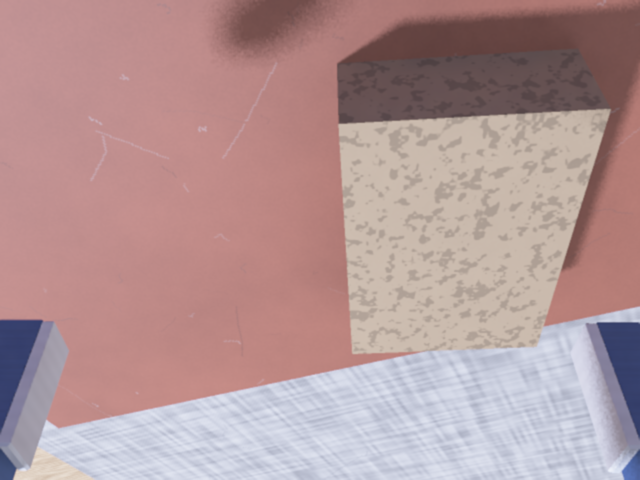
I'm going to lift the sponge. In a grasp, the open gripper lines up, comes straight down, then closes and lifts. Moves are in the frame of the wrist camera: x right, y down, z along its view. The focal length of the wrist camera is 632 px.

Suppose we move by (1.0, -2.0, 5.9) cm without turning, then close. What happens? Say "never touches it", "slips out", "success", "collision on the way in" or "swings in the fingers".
collision on the way in

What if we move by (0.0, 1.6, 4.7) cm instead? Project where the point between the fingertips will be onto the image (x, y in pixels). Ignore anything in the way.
(319, 369)

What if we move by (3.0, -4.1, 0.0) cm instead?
(466, 136)
